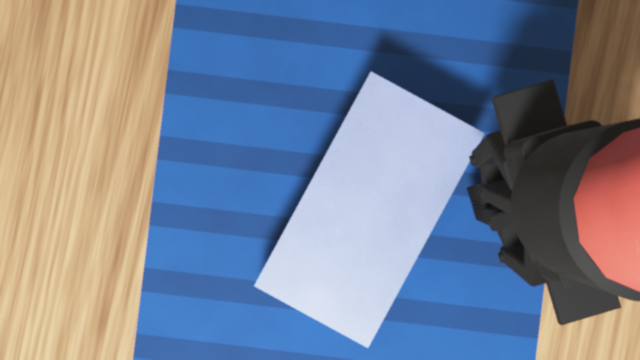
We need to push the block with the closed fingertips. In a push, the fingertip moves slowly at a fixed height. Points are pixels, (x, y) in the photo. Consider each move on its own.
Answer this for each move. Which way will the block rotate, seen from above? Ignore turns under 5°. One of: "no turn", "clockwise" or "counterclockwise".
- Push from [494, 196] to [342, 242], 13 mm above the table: clockwise
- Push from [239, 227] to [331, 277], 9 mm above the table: counterclockwise
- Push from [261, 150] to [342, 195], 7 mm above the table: no turn
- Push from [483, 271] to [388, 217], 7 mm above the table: no turn
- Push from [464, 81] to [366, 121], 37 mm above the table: counterclockwise
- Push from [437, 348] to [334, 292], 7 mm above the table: clockwise
